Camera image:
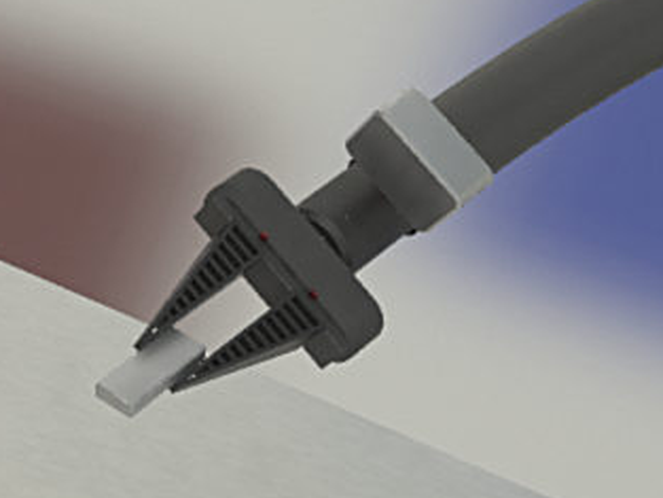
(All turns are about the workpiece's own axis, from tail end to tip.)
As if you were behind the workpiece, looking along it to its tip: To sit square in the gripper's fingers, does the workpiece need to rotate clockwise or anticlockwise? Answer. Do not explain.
Anticlockwise
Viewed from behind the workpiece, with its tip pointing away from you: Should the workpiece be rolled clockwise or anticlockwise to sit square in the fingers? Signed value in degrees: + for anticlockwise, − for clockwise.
28
